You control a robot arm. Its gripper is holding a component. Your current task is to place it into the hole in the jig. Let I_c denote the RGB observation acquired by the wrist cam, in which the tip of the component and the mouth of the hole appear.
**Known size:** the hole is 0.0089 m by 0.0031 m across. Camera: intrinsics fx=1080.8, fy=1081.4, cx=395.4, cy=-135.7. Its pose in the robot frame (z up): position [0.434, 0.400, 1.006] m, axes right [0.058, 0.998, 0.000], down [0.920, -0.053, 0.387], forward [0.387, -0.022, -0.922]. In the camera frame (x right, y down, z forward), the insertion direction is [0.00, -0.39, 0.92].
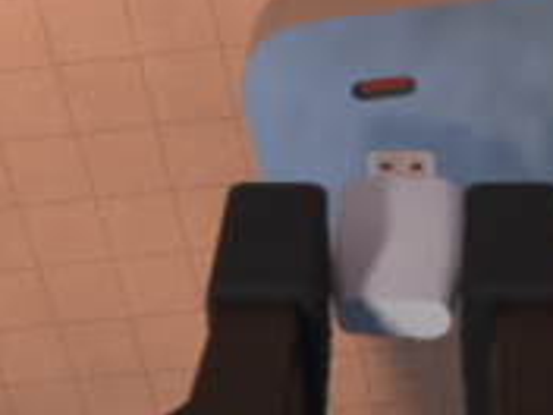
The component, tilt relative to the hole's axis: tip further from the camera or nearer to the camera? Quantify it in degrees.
further, 1°
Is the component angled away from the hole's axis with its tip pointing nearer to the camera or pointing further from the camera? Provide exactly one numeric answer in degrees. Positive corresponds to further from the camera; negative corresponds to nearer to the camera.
1
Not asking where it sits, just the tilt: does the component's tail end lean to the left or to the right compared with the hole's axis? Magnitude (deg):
left, 2°
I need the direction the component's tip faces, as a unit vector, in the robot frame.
[0.02, 0.04, -1.00]
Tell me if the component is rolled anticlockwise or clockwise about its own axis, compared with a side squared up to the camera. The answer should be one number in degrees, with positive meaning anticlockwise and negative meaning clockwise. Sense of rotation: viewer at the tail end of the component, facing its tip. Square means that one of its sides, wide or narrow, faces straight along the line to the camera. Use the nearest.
3
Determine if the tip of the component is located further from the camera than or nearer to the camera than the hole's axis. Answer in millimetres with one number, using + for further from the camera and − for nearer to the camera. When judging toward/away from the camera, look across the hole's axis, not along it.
-0.5
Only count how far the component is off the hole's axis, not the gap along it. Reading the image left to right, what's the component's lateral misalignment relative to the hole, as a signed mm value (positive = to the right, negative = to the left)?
+2.4 mm
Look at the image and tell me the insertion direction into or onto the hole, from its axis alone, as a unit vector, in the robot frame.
[0.00, 0.00, -1.00]
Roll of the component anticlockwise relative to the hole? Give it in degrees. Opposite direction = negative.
-8
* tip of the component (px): (402, 158)
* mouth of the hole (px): (384, 88)
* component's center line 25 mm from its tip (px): (393, 311)
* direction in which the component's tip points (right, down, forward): [0.04, -0.37, 0.93]
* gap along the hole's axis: 15.4 mm
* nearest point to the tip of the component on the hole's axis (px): (382, 161)
